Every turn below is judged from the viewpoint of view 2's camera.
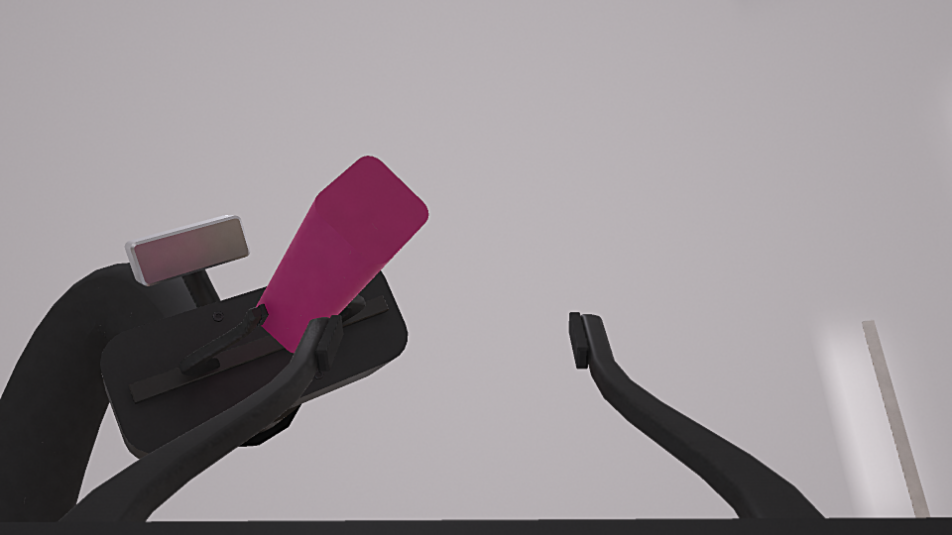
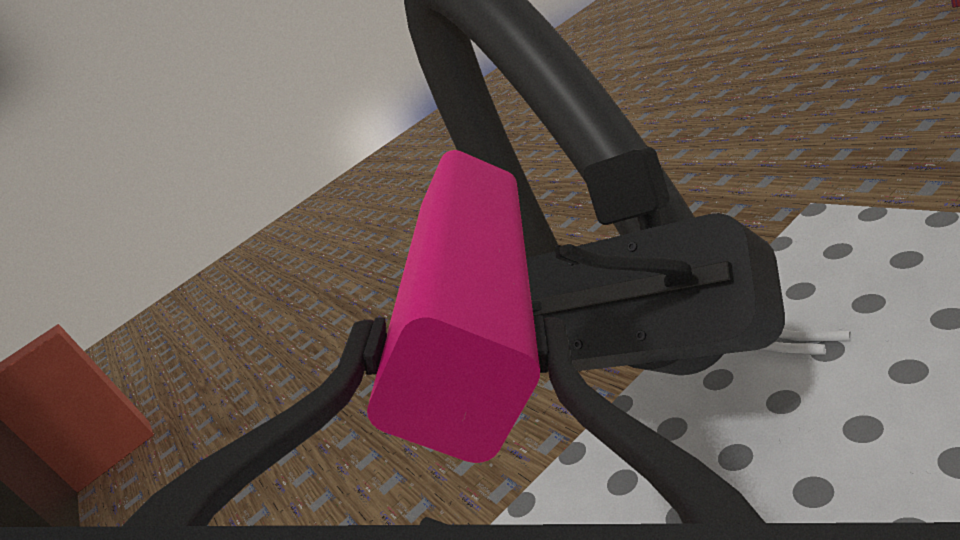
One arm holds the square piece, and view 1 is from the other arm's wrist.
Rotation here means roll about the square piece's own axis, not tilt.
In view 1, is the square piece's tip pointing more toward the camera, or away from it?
toward
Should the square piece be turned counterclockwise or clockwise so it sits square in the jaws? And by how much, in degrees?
counterclockwise, 25°
